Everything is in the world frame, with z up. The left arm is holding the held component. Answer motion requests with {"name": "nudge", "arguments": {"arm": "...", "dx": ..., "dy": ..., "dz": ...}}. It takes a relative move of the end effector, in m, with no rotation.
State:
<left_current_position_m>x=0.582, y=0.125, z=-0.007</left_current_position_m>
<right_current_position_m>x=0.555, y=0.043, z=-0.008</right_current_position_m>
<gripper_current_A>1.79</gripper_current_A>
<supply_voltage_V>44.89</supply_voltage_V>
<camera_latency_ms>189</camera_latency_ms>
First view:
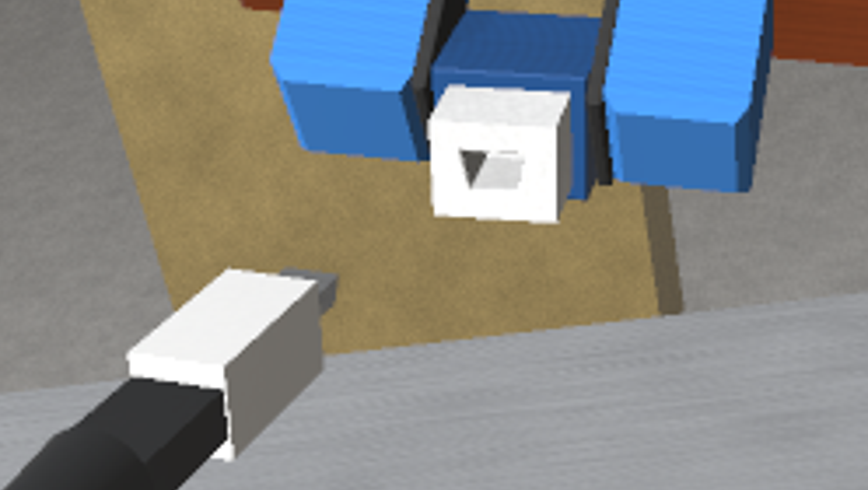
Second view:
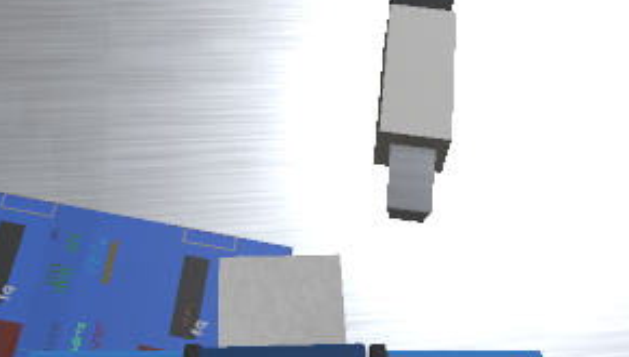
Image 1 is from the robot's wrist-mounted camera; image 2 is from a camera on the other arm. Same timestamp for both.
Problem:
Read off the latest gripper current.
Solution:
1.79 A
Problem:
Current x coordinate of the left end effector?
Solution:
0.582
